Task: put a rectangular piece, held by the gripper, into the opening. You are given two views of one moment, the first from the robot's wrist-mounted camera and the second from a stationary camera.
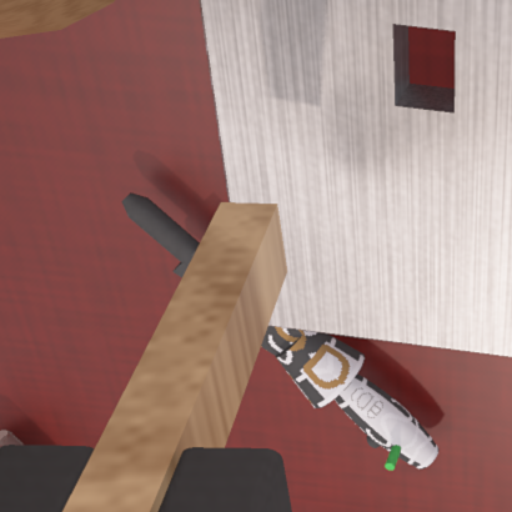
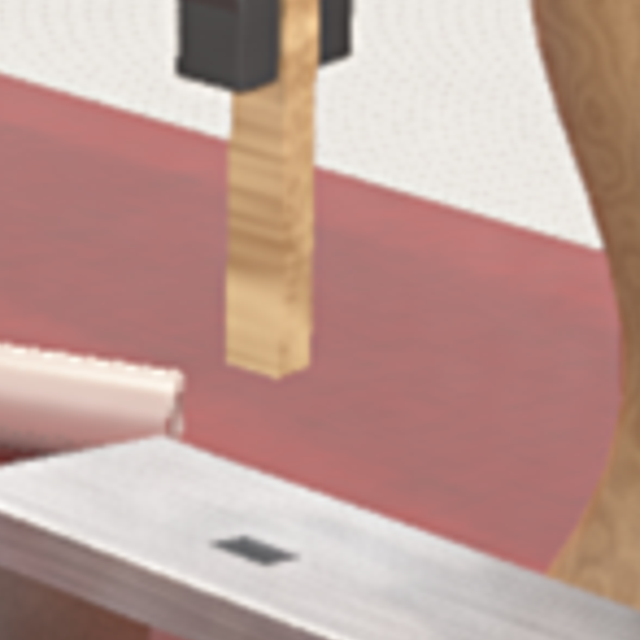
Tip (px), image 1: [255, 236]
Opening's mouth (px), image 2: [254, 550]
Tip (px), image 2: [267, 364]
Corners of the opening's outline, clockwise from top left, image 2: [205, 543], [244, 535], [303, 557], [264, 566]

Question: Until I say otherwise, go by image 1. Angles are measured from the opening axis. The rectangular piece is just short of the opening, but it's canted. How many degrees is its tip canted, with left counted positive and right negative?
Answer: +8°
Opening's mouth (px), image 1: [424, 69]

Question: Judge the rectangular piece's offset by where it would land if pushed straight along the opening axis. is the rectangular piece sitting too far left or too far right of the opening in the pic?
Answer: too far left

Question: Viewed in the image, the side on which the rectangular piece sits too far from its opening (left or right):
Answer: Left
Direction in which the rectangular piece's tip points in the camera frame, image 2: [-0.01, 0.90, 0.44]

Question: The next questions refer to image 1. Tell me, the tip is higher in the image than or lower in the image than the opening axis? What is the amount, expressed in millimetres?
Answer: Lower, 11.5 mm

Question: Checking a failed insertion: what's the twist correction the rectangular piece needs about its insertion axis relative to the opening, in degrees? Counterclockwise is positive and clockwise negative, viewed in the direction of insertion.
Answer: -2°

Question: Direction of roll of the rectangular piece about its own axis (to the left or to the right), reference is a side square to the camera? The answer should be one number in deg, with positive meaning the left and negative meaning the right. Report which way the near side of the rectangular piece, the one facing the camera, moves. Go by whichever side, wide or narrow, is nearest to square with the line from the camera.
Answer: 27
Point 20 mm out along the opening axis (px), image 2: [275, 373]
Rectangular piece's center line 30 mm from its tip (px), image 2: [273, 105]
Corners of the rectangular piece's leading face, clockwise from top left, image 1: [221, 201], [278, 202], [288, 270], [234, 269]
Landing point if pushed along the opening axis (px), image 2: [251, 501]
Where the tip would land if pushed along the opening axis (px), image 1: [307, 165]
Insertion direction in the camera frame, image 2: [-0.11, 0.93, 0.35]
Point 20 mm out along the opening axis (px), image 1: [373, 152]

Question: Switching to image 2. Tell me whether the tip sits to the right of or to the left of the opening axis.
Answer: Left

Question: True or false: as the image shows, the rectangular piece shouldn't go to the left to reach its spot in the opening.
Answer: True

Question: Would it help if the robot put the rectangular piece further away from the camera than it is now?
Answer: No
